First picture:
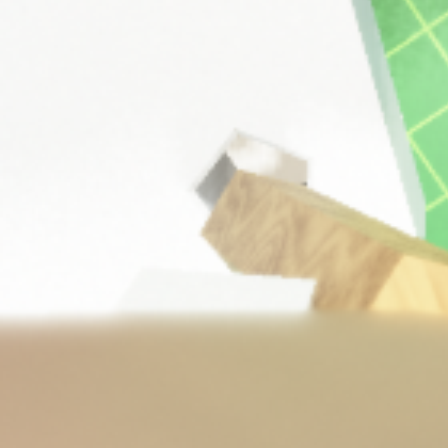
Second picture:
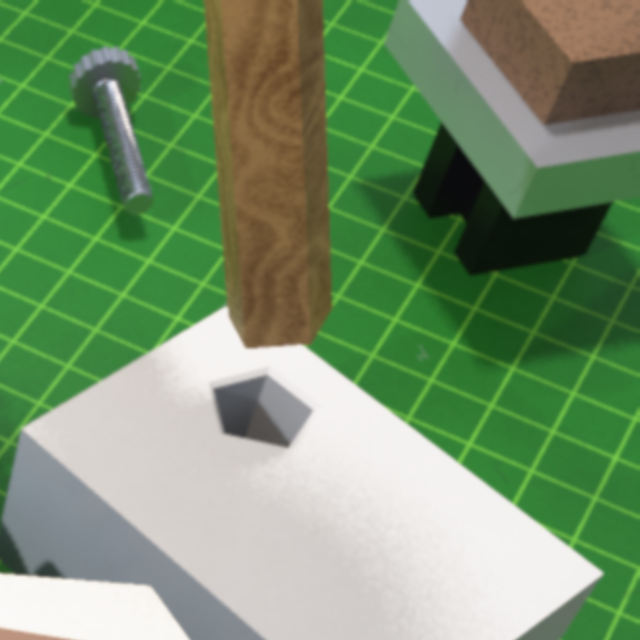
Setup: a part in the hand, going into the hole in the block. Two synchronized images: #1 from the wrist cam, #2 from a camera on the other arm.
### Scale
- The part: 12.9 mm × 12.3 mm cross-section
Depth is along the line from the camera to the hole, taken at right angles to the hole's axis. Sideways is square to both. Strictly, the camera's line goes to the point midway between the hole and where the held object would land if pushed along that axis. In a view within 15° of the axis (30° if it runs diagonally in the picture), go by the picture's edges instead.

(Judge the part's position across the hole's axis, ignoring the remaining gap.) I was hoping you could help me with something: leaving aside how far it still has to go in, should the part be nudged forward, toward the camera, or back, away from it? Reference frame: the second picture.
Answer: forward
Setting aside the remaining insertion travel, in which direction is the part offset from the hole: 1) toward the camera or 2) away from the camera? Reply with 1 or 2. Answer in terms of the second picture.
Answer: 2
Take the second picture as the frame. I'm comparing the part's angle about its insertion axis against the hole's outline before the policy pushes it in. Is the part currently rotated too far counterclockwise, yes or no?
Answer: Yes.
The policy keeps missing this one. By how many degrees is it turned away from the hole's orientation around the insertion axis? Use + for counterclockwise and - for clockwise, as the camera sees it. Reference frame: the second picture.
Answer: 4°
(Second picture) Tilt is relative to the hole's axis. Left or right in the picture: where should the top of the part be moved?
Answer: Right
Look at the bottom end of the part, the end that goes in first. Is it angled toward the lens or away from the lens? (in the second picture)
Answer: toward
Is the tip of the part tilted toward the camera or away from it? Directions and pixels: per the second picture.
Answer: toward
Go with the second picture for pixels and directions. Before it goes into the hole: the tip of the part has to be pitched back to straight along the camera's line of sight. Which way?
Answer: Away from the lens
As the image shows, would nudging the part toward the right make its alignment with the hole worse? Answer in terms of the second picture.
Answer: No
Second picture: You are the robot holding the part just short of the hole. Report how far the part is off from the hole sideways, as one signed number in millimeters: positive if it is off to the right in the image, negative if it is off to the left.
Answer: -1.8 mm
